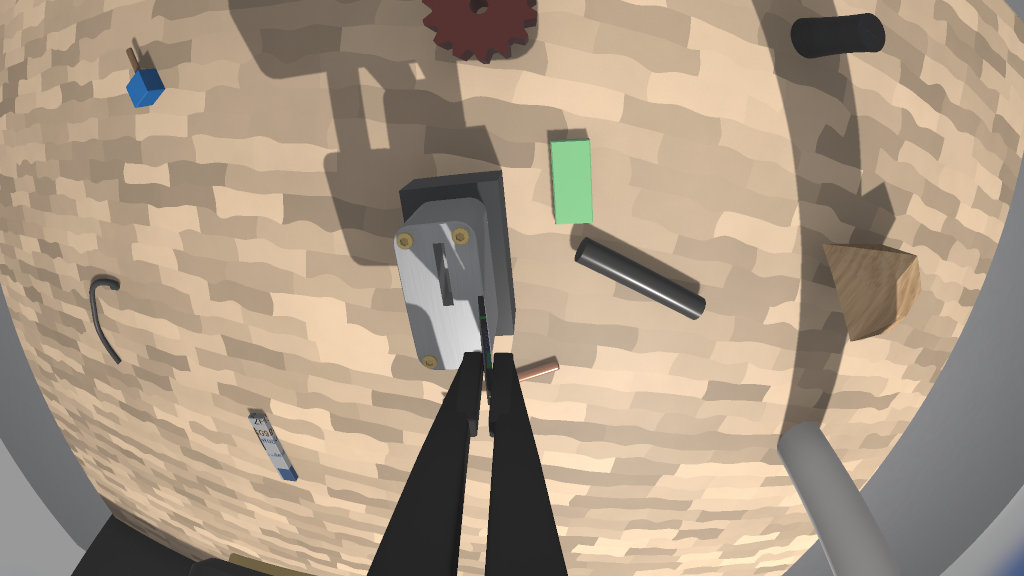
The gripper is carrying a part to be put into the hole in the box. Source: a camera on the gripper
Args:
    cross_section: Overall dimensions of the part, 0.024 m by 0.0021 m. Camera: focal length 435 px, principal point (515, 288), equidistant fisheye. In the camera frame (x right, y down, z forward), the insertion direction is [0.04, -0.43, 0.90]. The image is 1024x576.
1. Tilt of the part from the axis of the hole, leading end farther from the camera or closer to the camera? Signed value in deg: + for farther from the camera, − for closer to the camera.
-13.9

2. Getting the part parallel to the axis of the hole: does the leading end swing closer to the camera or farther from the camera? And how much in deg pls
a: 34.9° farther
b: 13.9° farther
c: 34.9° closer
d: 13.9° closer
b

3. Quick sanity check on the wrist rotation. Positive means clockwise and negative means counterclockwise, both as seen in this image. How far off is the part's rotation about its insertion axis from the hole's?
5.2°

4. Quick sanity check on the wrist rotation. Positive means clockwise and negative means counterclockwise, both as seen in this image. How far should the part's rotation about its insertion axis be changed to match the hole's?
-5.2°

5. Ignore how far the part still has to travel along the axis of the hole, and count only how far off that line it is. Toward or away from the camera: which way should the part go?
Toward the camera

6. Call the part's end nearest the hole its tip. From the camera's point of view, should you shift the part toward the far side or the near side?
The near side

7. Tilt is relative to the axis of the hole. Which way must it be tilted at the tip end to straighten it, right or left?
right

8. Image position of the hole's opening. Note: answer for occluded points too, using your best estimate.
(443, 275)

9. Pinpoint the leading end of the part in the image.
(481, 317)

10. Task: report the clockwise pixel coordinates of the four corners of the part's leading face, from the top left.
(477, 295), (483, 295), (485, 337), (480, 338)

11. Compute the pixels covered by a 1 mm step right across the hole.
2.6

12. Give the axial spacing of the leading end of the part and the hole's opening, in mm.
5

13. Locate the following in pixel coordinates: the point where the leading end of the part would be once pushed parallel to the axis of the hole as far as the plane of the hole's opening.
(483, 311)

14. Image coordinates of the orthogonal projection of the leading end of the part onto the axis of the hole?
(440, 281)
